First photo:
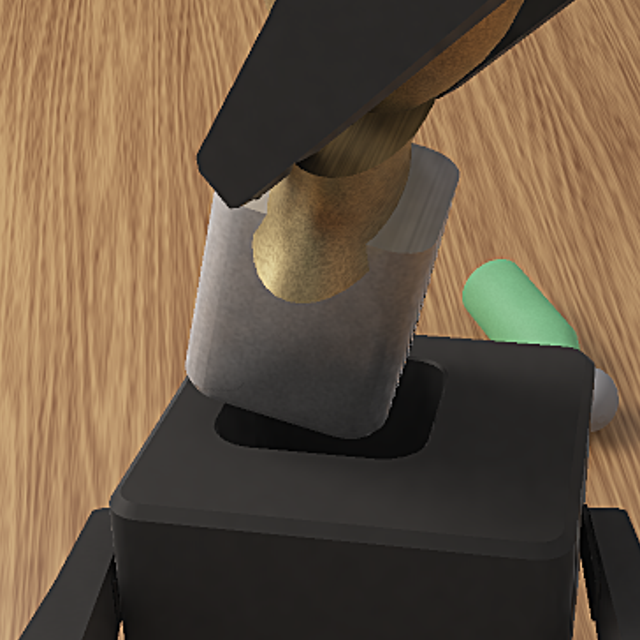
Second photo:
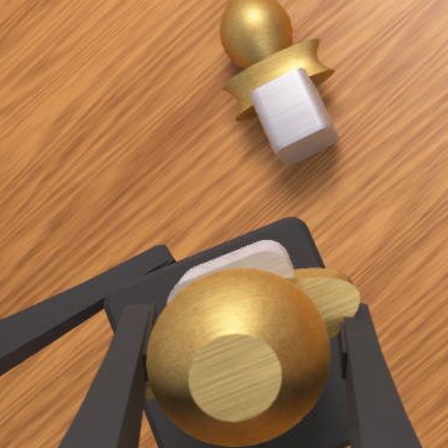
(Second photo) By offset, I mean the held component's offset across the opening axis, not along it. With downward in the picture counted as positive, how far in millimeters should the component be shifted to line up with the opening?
+4.6 mm

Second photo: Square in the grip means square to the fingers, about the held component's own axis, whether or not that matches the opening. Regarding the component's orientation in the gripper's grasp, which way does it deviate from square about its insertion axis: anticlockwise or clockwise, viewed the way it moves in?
Anticlockwise

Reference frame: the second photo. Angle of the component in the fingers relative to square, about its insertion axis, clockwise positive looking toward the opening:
-21°

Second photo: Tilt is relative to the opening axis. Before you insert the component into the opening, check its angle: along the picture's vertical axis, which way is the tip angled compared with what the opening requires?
Up

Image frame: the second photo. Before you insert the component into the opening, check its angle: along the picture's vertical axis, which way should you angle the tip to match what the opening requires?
Down

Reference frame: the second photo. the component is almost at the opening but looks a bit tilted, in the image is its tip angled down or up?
its tip is angled up.

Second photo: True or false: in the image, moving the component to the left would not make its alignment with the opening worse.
False

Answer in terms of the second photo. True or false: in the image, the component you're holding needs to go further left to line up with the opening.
False

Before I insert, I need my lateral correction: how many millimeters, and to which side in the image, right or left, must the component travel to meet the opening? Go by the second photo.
0.7 mm, right
